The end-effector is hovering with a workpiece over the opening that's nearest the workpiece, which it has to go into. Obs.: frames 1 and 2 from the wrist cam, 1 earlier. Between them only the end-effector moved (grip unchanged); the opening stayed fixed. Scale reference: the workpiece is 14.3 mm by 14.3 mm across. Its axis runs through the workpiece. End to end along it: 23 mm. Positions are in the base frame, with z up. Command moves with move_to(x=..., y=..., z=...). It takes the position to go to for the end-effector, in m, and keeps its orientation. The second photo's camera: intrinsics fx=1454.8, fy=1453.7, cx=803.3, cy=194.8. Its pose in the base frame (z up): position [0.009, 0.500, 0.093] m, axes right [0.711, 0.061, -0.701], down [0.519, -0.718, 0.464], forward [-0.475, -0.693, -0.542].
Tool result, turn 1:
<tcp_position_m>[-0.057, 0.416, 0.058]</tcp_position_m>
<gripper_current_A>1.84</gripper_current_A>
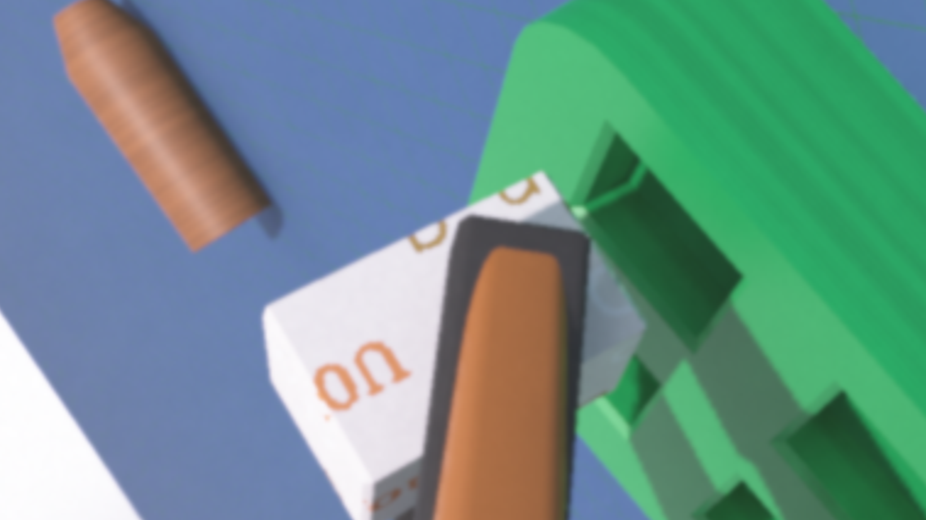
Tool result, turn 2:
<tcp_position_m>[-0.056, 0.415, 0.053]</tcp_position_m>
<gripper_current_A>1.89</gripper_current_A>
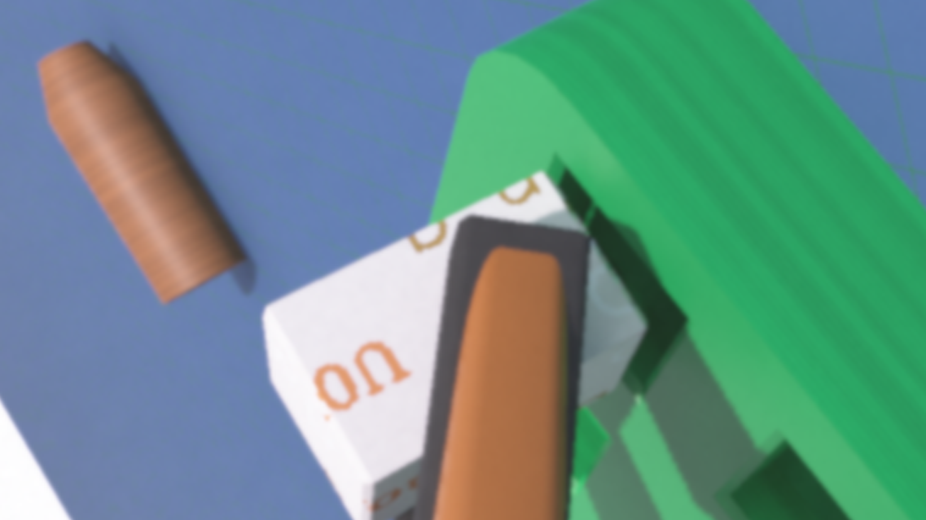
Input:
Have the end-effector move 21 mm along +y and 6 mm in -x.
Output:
move_to(x=-0.062, y=0.436, z=0.053)

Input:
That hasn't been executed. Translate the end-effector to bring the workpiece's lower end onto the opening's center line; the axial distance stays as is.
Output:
move_to(x=-0.056, y=0.414, z=0.053)

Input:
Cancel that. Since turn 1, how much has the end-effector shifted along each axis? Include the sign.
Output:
[0.001, -0.001, -0.005]
